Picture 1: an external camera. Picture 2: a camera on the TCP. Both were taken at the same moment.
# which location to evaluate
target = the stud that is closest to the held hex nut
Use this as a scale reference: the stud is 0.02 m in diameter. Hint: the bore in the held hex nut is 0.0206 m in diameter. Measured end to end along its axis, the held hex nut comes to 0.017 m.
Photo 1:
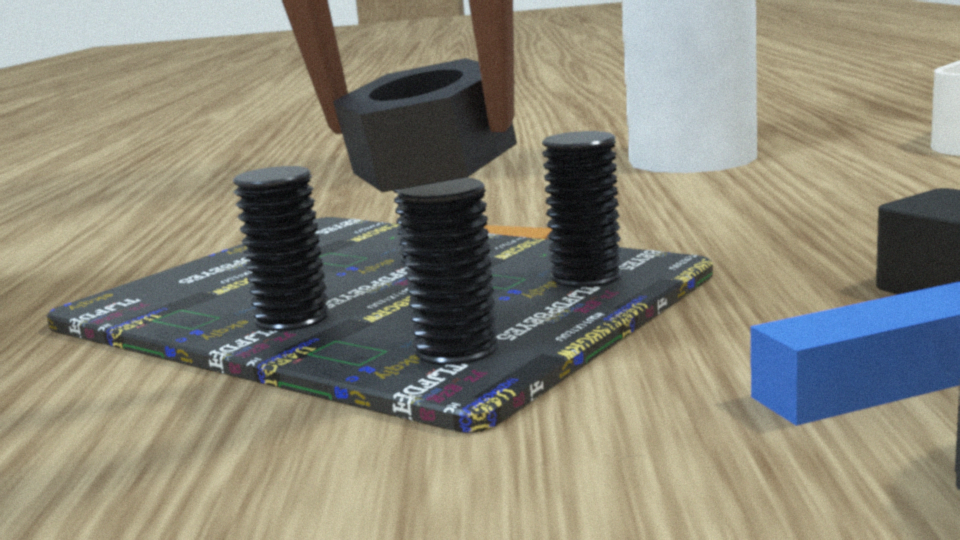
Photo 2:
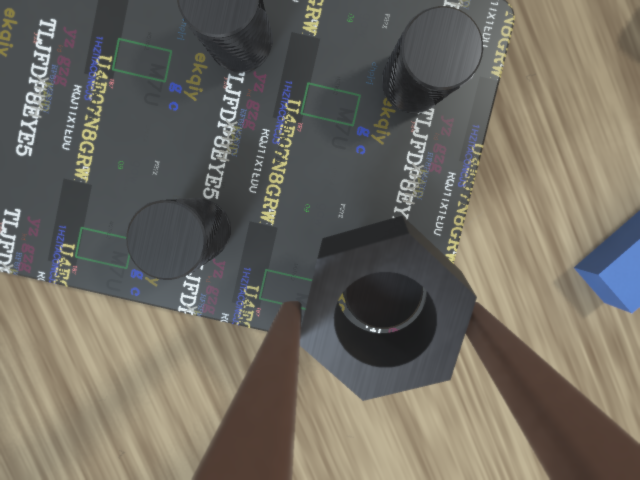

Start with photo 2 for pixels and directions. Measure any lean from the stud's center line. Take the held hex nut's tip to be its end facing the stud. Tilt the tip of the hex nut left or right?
Left

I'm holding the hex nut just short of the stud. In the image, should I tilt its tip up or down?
Down

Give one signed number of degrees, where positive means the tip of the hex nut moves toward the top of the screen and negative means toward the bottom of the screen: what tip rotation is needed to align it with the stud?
-10

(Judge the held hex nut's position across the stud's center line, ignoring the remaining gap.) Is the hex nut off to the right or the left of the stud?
It's off to the left.

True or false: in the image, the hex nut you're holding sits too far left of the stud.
True

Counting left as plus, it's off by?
1.3 mm

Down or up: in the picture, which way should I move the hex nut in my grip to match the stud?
down

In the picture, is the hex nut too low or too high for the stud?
It's too high in the picture.
